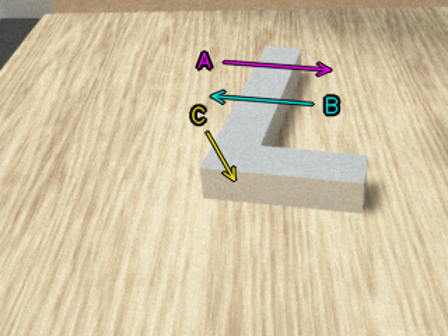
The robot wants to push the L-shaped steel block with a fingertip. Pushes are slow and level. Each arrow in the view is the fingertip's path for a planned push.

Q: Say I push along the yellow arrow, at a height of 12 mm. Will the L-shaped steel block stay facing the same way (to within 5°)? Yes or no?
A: No
